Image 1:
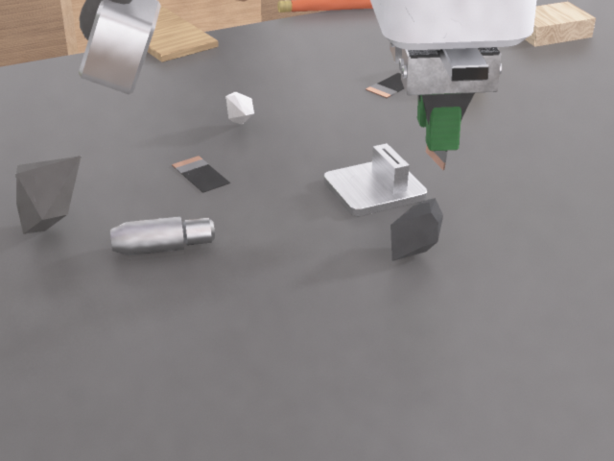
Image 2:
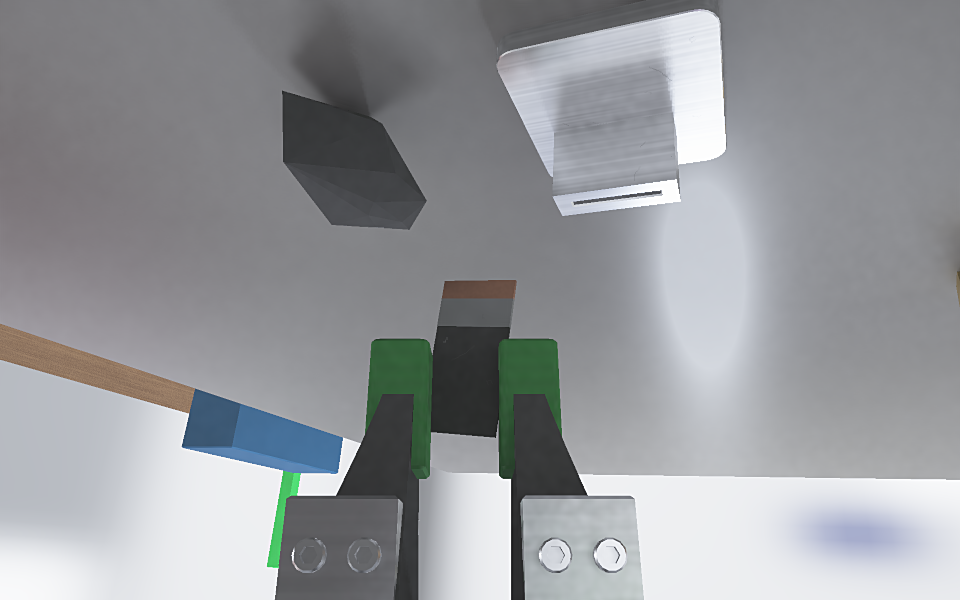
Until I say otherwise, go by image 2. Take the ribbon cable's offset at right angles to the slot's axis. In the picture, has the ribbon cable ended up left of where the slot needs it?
Yes
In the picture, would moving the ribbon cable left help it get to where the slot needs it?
No
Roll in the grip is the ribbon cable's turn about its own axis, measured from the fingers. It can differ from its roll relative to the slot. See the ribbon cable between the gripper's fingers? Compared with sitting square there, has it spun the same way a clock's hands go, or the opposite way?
It has spun the opposite way to a clock's hands, by 21°.
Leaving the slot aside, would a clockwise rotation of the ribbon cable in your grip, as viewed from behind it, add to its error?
No
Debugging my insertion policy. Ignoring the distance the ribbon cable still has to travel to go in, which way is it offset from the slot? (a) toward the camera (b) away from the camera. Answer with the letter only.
b
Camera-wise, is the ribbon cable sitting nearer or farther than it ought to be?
farther
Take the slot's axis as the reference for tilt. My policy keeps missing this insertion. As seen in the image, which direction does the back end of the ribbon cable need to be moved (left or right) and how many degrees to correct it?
Right, 4 degrees
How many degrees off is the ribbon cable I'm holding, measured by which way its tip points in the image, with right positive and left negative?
4°
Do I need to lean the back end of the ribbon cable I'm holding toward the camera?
Yes.
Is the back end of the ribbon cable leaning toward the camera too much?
No
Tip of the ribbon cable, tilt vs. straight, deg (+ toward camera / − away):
2°
